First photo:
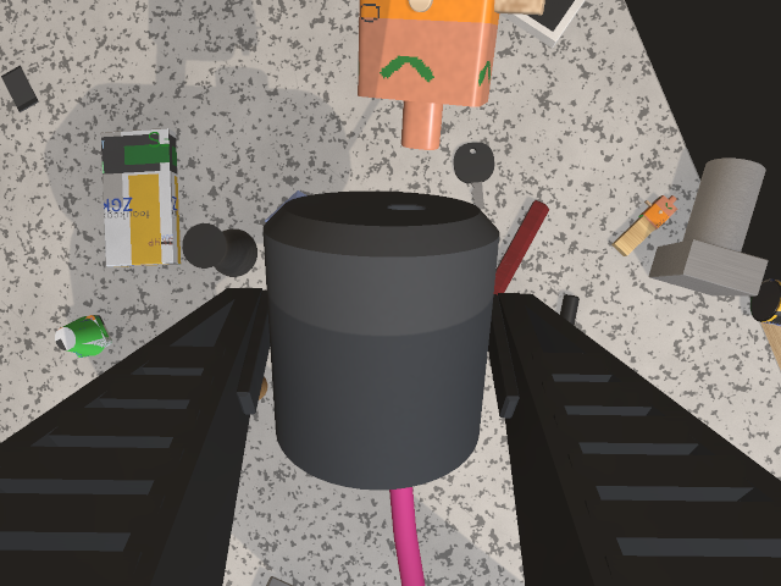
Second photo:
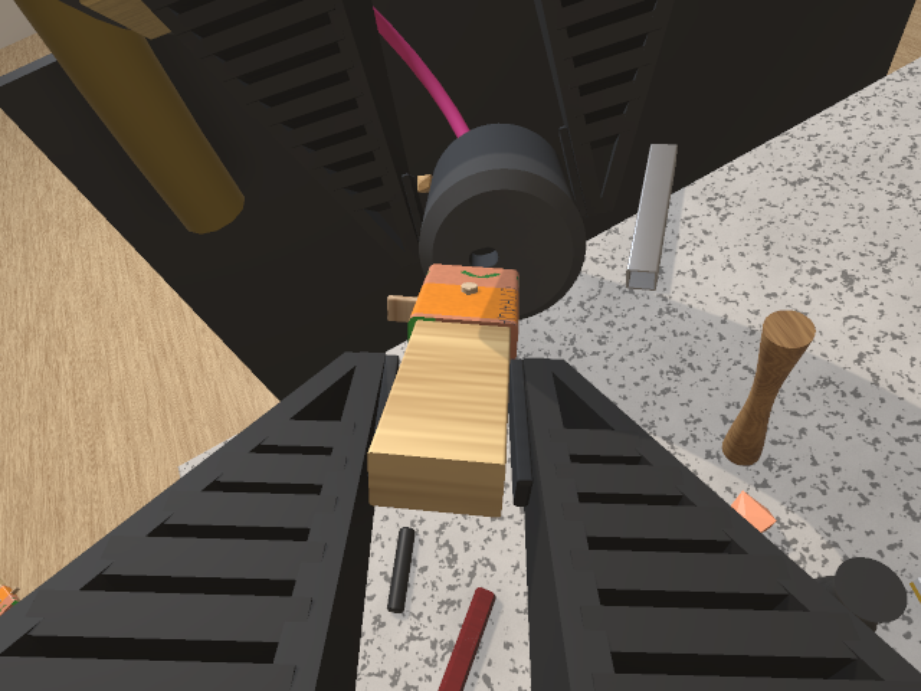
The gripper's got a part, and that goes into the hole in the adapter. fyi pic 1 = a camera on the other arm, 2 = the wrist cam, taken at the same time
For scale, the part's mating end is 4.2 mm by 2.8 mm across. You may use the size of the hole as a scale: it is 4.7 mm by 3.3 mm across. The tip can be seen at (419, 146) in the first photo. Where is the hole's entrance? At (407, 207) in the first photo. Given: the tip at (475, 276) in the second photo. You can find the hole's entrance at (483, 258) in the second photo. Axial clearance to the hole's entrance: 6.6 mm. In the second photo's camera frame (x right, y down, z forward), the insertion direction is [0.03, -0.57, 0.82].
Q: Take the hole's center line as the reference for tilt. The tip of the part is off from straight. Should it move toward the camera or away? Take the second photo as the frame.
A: toward
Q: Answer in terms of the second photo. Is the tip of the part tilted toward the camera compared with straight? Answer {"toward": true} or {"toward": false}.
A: {"toward": false}
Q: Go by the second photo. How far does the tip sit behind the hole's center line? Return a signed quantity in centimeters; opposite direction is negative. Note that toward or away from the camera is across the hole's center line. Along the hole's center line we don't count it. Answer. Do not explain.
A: -0.04
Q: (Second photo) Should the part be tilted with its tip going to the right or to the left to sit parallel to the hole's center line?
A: Left
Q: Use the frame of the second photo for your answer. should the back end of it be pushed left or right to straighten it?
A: right
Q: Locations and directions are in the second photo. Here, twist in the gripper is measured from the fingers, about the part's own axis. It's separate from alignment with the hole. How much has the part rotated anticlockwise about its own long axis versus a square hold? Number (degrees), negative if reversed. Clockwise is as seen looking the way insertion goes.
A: 0
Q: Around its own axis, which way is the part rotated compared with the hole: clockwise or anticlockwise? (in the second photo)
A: Clockwise
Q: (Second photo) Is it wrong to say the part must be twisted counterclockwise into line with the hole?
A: No
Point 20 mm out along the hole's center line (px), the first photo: (414, 5)
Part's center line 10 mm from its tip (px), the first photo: (427, 42)
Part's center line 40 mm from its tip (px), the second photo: (444, 440)
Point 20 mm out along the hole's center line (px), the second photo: (483, 327)
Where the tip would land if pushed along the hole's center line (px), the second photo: (476, 256)
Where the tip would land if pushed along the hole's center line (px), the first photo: (417, 208)
